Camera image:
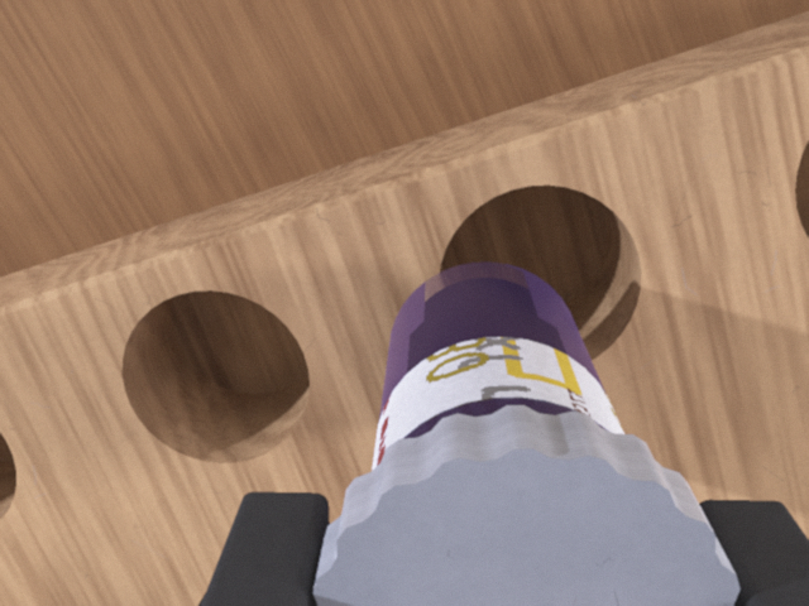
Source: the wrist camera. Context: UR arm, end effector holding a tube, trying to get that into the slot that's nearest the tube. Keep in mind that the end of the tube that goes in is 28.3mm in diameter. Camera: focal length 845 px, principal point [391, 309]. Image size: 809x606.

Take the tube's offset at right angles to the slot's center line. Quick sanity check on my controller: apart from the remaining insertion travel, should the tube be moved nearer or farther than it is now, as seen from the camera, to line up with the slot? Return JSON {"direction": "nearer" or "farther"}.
{"direction": "nearer"}

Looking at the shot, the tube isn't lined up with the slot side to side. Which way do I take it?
Right

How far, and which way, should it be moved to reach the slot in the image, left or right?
11 mm right

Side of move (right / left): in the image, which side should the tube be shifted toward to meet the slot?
Right
